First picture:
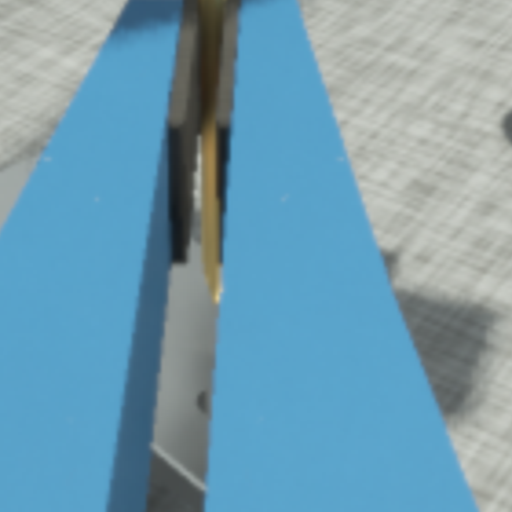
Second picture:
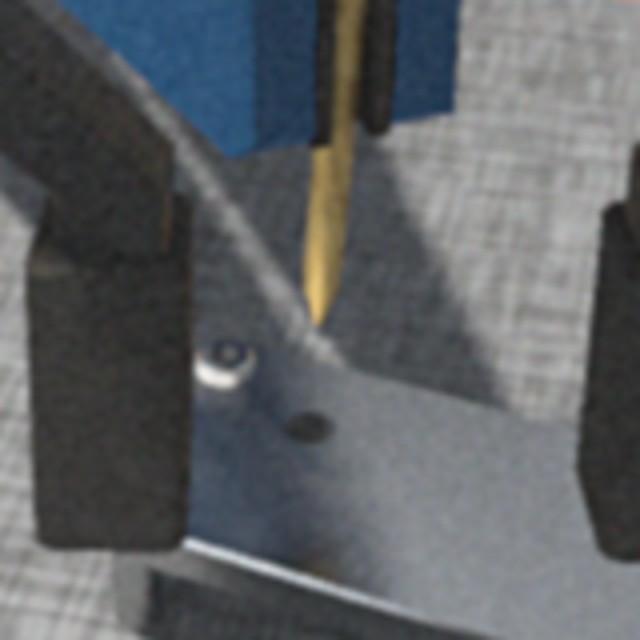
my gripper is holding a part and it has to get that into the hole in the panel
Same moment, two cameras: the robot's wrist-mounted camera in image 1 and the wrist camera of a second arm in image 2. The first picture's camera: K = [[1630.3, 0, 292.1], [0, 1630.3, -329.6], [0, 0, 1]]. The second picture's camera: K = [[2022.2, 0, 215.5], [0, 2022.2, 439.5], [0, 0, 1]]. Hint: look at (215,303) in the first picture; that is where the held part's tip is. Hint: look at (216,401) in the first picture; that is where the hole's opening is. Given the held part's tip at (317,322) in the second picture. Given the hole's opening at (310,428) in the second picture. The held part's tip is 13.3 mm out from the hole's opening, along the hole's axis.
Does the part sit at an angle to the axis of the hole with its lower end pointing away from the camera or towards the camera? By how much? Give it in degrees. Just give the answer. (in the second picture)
away, 7 deg
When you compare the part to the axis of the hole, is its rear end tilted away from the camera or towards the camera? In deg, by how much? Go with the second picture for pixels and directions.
towards, 7 deg
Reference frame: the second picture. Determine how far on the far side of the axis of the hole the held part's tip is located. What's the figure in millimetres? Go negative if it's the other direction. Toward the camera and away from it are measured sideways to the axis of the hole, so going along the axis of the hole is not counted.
-1.5
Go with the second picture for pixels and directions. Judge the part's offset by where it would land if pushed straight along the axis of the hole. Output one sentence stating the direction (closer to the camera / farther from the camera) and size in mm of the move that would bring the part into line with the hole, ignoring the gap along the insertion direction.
Move it 1.5 mm farther from the camera.
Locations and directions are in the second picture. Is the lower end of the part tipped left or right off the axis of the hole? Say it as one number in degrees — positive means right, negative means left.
-3
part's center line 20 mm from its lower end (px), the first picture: (214,151)
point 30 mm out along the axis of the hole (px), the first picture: (212,194)
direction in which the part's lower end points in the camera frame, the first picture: [0.00, 0.99, 0.15]
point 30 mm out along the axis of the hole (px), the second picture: (313,153)
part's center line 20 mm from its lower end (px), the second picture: (333,146)
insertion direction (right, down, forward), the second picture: [0.02, 0.78, 0.62]
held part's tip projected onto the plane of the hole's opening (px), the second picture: (316,437)
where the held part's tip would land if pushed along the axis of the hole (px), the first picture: (216,392)
